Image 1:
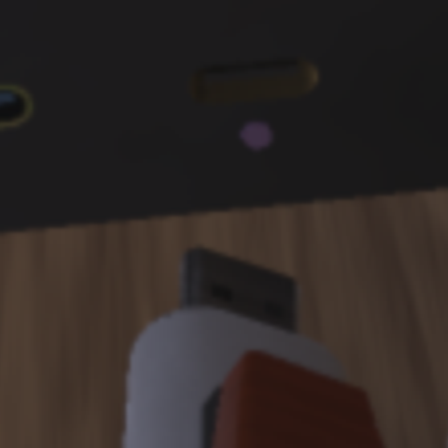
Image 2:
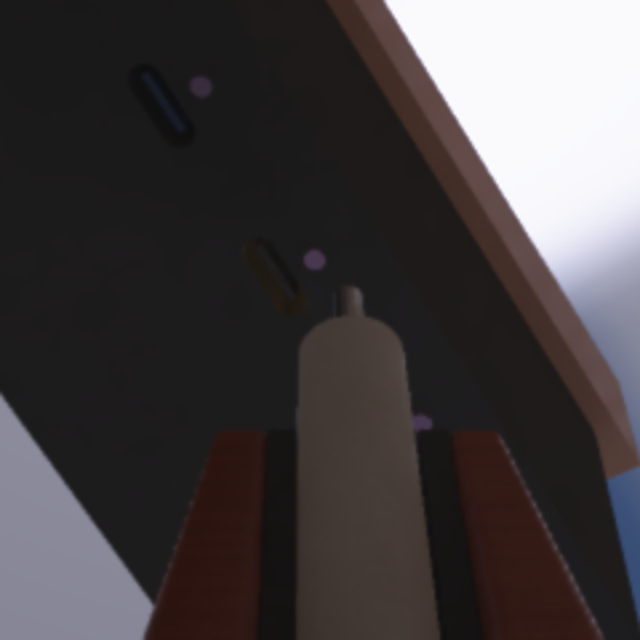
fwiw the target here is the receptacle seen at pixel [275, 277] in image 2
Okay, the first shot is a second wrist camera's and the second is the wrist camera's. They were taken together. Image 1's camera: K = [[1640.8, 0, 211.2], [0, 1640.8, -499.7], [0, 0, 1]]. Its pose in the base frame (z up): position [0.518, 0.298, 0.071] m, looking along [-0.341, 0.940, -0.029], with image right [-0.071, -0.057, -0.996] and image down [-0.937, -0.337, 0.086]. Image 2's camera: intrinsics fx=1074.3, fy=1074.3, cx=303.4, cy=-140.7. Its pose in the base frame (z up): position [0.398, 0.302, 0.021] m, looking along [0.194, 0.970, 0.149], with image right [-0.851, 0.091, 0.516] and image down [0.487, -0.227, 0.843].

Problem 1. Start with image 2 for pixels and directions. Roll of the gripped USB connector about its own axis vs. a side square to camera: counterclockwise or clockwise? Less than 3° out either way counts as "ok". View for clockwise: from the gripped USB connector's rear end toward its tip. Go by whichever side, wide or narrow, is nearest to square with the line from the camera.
ok
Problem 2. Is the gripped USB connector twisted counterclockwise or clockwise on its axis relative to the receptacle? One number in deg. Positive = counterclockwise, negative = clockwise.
-28
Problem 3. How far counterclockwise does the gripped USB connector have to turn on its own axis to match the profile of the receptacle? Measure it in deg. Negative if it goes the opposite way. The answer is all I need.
28
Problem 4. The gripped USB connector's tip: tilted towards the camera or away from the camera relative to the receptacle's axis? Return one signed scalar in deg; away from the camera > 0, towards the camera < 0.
-1
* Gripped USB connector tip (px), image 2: (349, 325)
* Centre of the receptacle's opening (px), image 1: (253, 81)
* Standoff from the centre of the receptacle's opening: 9 mm
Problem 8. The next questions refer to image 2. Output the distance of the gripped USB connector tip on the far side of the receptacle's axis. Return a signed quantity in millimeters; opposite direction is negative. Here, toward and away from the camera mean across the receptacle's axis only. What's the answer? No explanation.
-3
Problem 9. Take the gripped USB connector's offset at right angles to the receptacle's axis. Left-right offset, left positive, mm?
-7 mm
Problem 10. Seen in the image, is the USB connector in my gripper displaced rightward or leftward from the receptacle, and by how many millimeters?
Rightward, 7 mm
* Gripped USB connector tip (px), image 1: (239, 271)
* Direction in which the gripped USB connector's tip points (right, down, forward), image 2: [0.00, -0.26, 0.97]
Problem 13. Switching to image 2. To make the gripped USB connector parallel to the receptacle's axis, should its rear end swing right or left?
Left
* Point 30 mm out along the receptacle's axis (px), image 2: (223, 542)
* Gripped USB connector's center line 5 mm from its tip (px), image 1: (239, 336)
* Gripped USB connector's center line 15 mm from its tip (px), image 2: (357, 465)
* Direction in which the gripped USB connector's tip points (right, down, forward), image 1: [0.01, -0.40, 0.92]
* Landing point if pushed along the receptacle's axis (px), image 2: (354, 262)
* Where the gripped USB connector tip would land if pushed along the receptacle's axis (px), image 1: (230, 170)
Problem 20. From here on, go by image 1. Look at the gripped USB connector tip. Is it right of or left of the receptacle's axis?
Left
